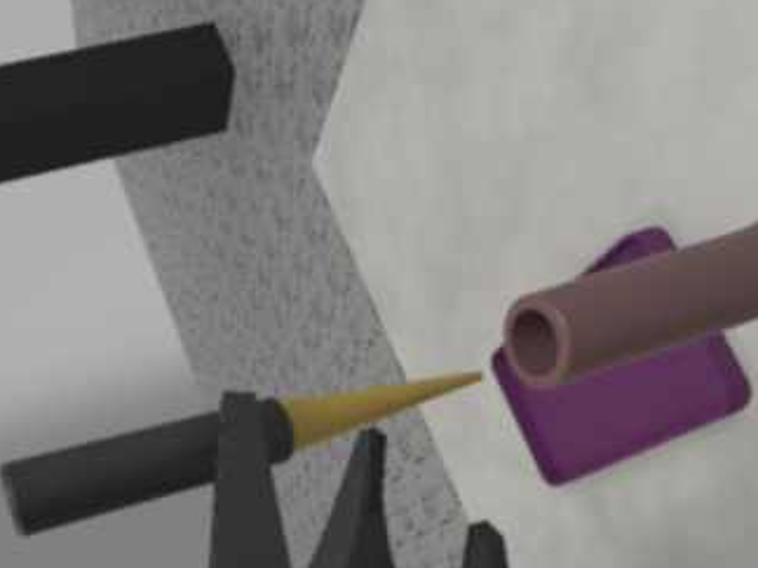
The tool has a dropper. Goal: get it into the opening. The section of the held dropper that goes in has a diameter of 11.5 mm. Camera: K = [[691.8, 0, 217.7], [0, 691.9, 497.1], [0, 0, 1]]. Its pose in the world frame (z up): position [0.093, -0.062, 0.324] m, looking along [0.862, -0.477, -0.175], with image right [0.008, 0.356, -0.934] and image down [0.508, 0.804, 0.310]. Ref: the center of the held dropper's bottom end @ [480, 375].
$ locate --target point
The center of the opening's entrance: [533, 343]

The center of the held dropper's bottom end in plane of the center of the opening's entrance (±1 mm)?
Yes
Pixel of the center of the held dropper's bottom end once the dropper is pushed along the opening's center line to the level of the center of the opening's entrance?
[481, 375]
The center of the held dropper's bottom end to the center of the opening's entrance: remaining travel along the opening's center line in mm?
0.3 mm
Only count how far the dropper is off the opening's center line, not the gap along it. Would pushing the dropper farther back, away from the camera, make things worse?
Yes
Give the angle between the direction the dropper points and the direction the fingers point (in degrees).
66 degrees
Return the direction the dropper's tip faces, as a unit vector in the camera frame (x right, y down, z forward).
[0.91, -0.27, 0.31]
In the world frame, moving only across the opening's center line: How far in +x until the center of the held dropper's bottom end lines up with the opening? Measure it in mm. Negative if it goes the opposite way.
-19.0
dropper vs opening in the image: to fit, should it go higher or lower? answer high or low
high
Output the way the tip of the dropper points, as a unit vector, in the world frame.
[0.14, -0.04, -0.99]
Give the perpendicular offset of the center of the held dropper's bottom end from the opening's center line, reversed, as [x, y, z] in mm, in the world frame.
[-19.0, 8.4, 0.0]
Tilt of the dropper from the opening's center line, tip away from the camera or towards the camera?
Away
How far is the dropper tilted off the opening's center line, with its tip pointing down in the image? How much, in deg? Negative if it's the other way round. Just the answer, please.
2
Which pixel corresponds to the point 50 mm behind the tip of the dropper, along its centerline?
[290, 426]
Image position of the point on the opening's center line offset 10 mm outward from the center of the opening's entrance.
[490, 356]
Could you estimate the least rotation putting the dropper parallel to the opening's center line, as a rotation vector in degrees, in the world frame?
[2, 8, 0]
